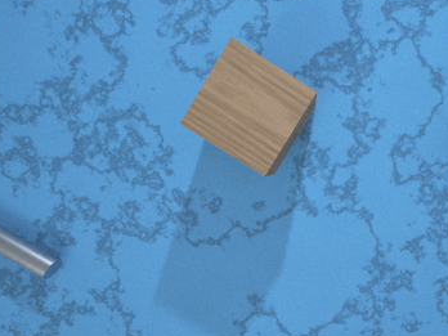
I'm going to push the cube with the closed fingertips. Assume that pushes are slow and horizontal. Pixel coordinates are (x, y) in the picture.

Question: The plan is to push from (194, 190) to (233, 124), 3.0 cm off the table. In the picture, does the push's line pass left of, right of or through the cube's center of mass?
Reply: Left of it

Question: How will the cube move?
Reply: It slides, and turns clockwise by about 15° (seen from above).
